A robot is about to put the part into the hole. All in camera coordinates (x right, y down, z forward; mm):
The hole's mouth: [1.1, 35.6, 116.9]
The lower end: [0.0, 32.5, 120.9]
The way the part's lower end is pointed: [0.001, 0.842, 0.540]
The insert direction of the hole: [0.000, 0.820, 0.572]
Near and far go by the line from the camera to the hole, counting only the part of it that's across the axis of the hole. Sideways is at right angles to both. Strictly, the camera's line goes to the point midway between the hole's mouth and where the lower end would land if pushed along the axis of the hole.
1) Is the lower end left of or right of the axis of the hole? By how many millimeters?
1.1 mm left
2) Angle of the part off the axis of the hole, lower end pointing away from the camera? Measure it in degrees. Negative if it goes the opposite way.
-2.3
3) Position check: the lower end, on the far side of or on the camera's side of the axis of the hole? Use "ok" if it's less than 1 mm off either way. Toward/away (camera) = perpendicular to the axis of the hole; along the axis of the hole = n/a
far side
